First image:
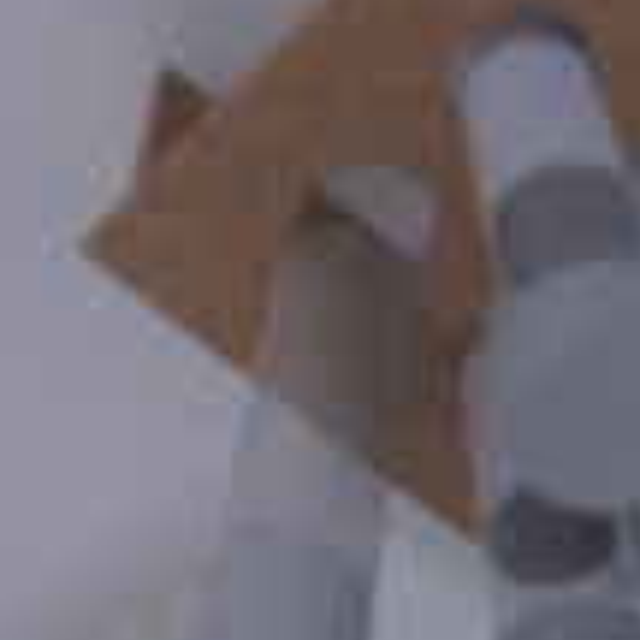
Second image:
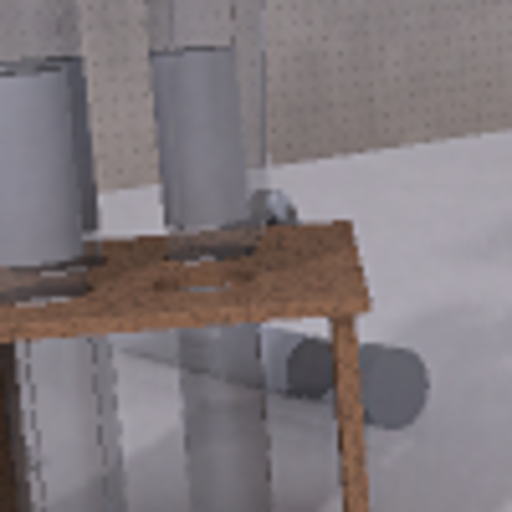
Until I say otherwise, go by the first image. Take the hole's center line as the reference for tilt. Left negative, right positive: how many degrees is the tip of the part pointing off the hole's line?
6°

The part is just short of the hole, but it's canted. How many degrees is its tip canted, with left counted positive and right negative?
-6°

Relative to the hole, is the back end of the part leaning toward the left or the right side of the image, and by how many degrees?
Toward the left side, 6 degrees

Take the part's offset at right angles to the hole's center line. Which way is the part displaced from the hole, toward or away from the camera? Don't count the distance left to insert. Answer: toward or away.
away

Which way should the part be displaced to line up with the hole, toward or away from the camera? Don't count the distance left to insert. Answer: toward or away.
toward

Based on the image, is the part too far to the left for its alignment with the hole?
Yes

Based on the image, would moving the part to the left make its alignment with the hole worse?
Yes
